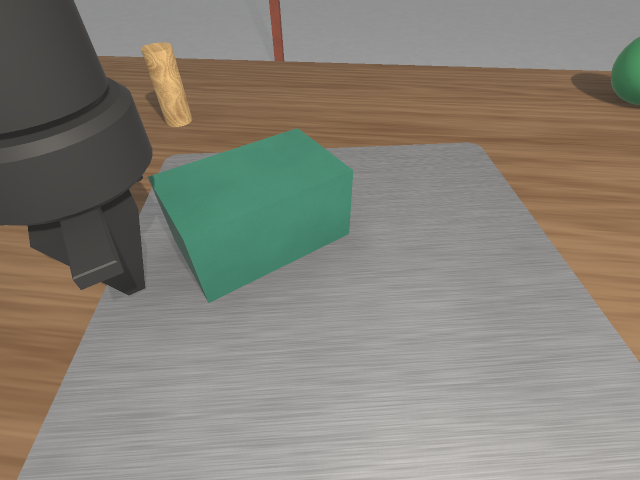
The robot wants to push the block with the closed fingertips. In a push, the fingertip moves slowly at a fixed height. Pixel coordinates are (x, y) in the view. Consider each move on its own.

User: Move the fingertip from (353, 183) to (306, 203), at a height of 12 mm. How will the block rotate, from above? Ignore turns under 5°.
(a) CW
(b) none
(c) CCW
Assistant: b

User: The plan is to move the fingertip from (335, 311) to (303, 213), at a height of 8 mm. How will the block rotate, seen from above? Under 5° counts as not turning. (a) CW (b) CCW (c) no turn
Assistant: b

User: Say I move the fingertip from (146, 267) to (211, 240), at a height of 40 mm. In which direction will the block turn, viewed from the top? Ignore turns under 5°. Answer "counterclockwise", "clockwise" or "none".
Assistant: counterclockwise

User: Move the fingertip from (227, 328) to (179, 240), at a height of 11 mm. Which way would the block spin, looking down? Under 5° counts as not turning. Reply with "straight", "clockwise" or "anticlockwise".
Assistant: clockwise

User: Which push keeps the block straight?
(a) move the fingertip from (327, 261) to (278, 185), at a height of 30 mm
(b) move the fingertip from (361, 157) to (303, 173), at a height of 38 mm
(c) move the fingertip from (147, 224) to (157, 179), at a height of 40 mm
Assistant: (b)

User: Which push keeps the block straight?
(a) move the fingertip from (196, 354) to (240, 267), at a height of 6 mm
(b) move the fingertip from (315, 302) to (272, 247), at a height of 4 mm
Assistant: (b)
